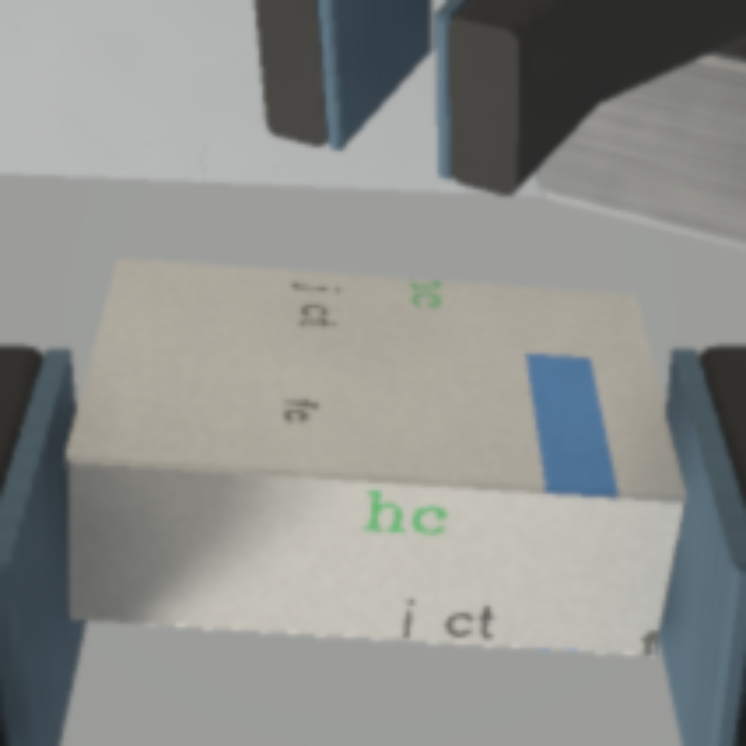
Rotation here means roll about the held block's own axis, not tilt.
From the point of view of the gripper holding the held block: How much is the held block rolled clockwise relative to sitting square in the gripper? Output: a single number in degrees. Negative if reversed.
5

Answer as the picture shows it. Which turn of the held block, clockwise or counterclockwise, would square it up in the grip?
Counterclockwise

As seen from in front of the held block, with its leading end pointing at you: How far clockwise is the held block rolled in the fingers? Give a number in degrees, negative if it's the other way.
-5

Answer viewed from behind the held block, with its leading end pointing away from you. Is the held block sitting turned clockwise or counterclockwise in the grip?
Clockwise
